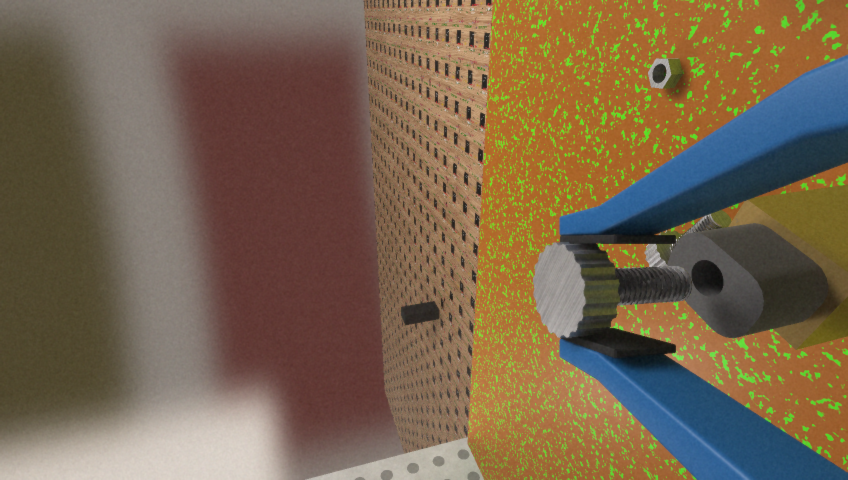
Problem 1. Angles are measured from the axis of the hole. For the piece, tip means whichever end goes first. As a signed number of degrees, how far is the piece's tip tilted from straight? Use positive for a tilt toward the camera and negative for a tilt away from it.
-2°
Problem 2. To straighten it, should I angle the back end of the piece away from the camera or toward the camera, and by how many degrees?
Away from the camera, 2 degrees
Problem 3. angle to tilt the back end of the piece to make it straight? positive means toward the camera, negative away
-2°
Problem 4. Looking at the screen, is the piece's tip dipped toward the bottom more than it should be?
Yes
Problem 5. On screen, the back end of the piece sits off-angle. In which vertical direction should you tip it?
Down
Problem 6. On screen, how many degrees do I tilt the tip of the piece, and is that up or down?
6°, up
